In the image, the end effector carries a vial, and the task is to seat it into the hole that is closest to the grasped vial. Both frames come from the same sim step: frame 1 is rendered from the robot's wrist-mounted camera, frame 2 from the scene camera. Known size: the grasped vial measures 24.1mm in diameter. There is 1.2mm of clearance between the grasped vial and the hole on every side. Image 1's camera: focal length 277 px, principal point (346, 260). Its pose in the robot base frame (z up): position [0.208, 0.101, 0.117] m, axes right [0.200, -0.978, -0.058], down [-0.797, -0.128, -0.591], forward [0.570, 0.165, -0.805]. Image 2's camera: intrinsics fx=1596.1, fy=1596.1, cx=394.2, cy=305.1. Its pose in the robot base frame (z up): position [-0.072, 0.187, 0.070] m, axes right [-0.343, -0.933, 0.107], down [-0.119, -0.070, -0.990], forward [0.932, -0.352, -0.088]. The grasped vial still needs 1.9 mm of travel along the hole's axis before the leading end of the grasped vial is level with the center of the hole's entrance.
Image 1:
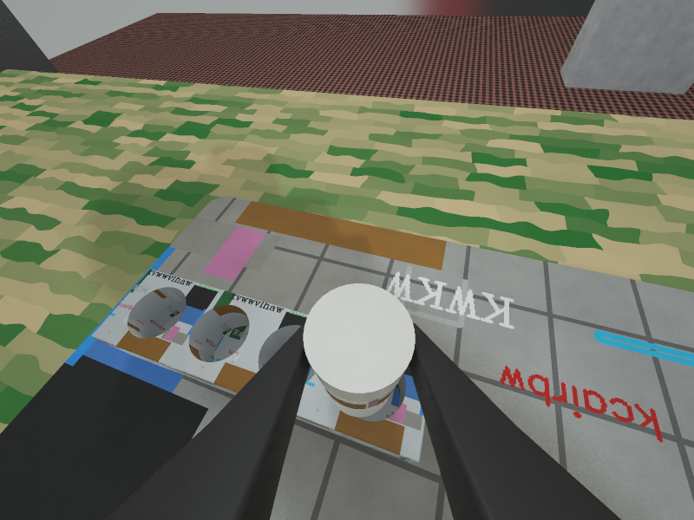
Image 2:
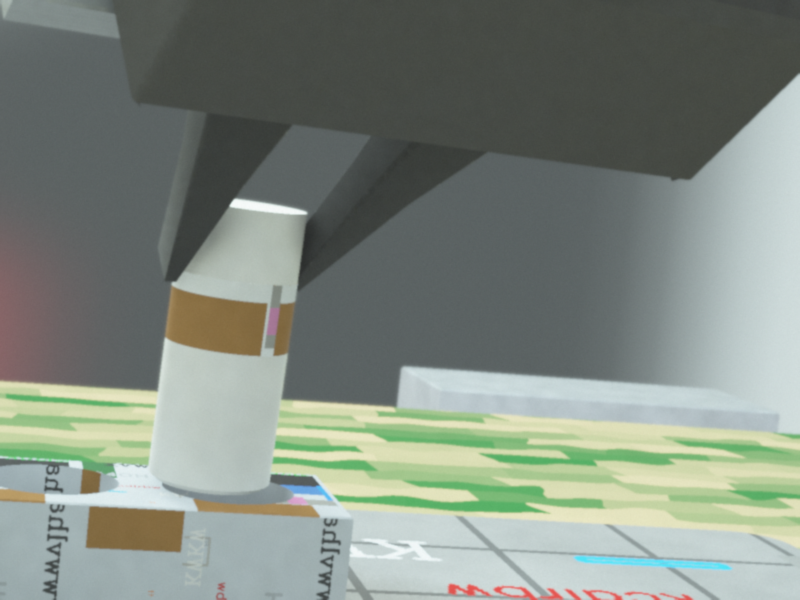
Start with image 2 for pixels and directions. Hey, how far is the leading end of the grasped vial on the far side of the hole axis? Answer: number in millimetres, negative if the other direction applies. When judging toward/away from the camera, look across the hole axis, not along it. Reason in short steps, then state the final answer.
Image 2: tip at (208, 480), hole at (228, 489)
Image 1: tip at (359, 381), hole at (371, 382)
Let g be the gap along the axis, d the offset away from image 2's camera, and s the offset to the right in image 2
s ≈ -4.1 mm
In image 2 it looks 1.4 mm out along the axis: 0.98 g + 0.21 d = 1.4
In image 1 it looks -0.2 mm out along the axis: 0.22 g + 0.92 d - 0.34 s = -0.2
Solving: g = 1.9 mm, d = -2.2 mm
So: -2.2

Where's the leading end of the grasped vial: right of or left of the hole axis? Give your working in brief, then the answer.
Tip at (208, 480), hole at (228, 489)
Gap along the axis ≈ 1.9 mm
Pushed straight in, it lands at (207, 489)
Its miss has a component of 20.7 px left
Scale that way ≈ 5.03 px/mm
Offset = 20.7 / 5.03 = 4.1 mm
So: left

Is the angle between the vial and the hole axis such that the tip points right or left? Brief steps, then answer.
Tip at (208, 480)
50 mm back along its center line: (241, 231)
If it were straight, that would be at (233, 230)
The difference has a component of 9.1 px right
At about 5.14 px/mm, that's 9.1 / 5.14 = 1.8 mm
Its top leans asin(1.8 / 50) = 2° that way, so its tip points left
So: left

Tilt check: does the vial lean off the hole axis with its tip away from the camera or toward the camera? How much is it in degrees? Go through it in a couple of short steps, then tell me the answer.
If it were straight, the vial would be seen about 78° from end-on
It's seen about 76° from end-on
Its top leans 78 - 76 = 2° toward the camera, so its tip points away from the camera
So: away, 2 deg
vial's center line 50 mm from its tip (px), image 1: (358, 340)
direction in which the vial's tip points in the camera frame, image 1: [0.04, 0.56, 0.83]
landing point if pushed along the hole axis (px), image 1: (359, 382)

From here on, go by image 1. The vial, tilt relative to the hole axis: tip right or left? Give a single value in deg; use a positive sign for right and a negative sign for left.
-1
